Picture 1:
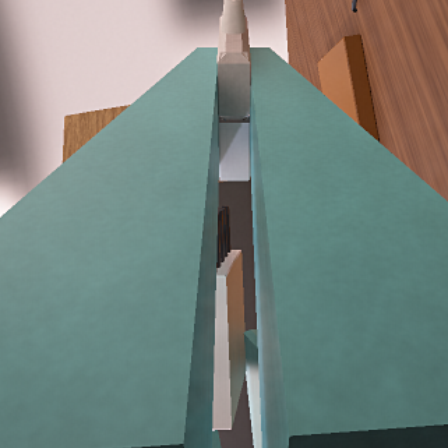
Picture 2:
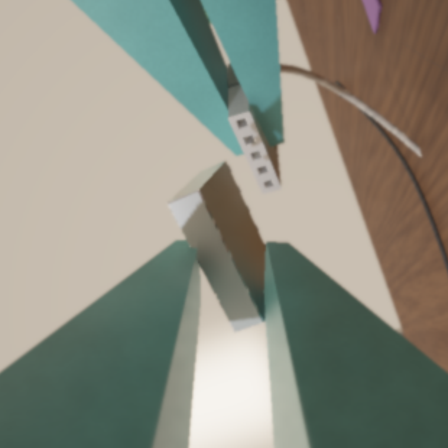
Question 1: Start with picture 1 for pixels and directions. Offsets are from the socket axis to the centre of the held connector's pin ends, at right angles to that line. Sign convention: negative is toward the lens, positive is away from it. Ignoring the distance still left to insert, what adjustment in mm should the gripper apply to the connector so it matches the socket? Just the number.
-0.9

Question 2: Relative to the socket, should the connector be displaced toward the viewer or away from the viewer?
Toward the viewer

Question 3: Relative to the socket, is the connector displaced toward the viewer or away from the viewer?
Away from the viewer

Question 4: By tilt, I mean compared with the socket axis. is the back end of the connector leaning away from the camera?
no

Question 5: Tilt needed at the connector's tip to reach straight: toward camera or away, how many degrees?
Toward, 31.0°

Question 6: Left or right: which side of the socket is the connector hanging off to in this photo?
left

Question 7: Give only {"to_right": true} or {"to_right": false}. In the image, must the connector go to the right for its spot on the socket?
{"to_right": true}

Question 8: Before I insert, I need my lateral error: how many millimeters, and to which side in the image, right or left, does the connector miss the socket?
3.5 mm, left
